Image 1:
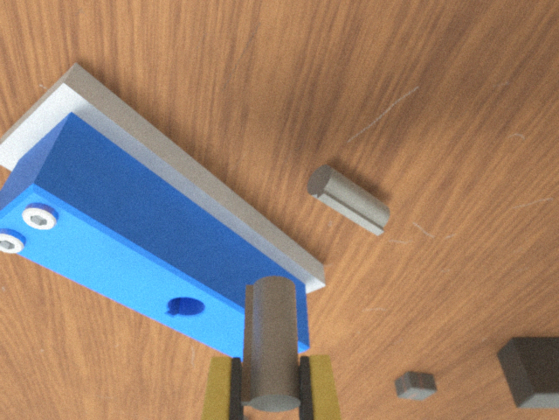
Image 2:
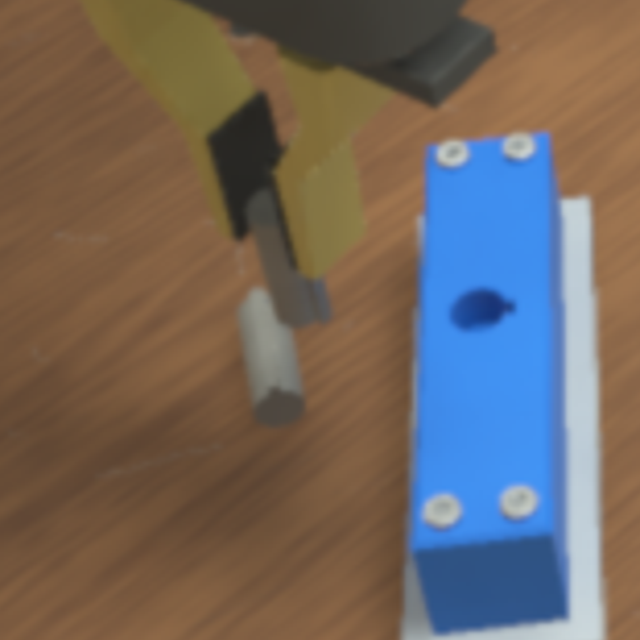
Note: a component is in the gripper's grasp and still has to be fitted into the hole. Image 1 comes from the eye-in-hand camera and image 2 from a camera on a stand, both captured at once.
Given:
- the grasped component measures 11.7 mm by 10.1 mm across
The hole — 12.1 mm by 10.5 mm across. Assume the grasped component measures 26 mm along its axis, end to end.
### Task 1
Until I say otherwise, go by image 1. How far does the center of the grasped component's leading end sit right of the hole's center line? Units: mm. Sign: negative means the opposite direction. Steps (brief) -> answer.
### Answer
Tip at [274, 287], hole at [186, 307]
Gap along the axis ≈ 6.2 mm
Pushed straight in, it lands at [273, 266]
Its miss has a component of 84.0 px right
Scale that way ≈ 3.82 px/mm
Offset = 84.0 / 3.82 = 22.0 mm
Answer: 22.0
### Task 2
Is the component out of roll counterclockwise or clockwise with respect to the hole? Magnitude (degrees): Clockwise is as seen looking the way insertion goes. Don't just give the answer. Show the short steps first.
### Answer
Across its tip, its midline runs from [249, 287] to [298, 287]
Matched to the hole, that would run from [255, 295] to [293, 279]
So it's rolled about 38° clockwise
Answer: 38° clockwise
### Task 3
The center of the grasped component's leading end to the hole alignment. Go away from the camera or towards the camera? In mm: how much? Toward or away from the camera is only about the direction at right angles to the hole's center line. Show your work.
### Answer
Image 1: tip at [274, 287], hole at [186, 307]
Image 2: tip at [301, 306], hole at [477, 309]
Let g be the gap along the axis, d the offset away from image 1's camera, and s the offset to the right in image 1
s ≈ 22.0 mm
In image 1 it looks -6.6 mm out along the axis: 0.87 g + 0.49 d - 0.05 s = -6.6
In image 2 it looks -31.0 mm across the axis (right is positive): 0.81 d - 0.58 s = -31.0
Solving: g = 6.4 mm, d = -22.5 mm
Answer: 22.5 mm away
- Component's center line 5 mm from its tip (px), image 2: [296, 288]
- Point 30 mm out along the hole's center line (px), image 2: [454, 195]
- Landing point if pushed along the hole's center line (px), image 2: [307, 329]
